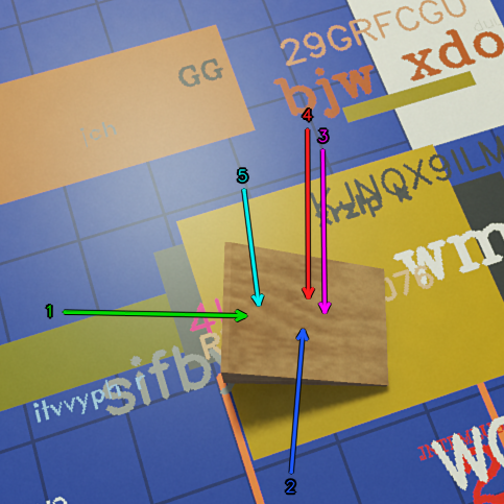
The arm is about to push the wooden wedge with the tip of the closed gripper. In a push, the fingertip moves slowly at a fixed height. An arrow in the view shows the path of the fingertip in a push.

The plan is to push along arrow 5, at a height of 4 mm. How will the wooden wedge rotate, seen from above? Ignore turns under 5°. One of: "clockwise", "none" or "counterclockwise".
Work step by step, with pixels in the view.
The push goes from (244, 189) to (258, 304).
In the view, it goes mostly down.
The center of mass is at (285, 319).
The push's line passes left of the center of mass.
Pushing down, left of the center of mass, turns it counterclockwise.
Answer: counterclockwise
